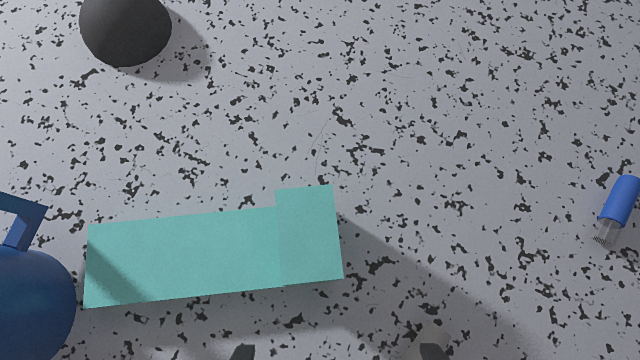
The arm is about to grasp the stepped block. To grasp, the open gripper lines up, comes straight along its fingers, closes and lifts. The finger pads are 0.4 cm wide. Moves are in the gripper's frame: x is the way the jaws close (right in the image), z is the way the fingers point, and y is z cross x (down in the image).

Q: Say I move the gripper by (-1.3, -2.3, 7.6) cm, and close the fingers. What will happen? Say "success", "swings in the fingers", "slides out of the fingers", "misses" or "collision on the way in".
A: success
